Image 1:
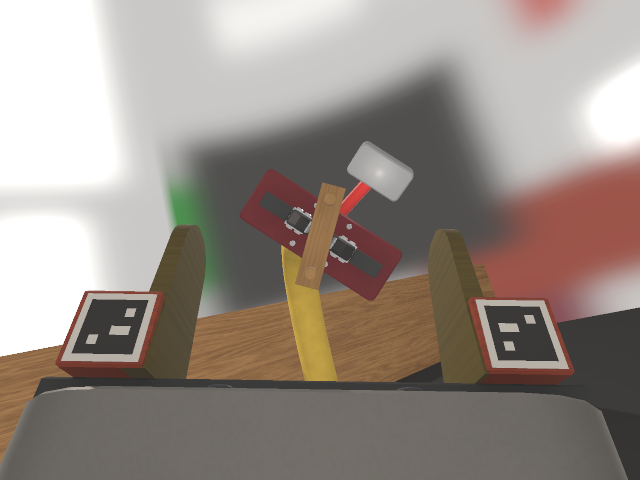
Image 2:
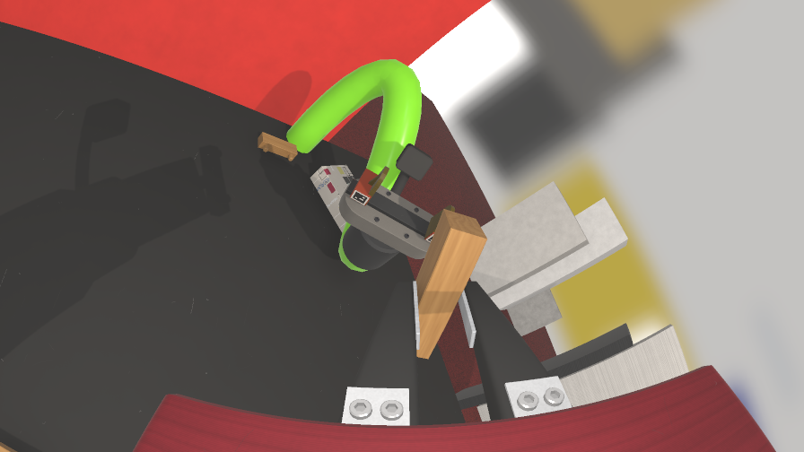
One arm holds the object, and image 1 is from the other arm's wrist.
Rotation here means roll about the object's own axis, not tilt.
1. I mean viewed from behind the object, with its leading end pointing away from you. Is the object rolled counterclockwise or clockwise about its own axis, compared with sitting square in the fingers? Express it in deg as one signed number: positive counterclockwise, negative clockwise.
-17

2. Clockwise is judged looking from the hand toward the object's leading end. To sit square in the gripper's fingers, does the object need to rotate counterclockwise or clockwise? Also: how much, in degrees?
17° counterclockwise

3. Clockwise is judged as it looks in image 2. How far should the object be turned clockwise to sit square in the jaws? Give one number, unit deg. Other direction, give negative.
-17
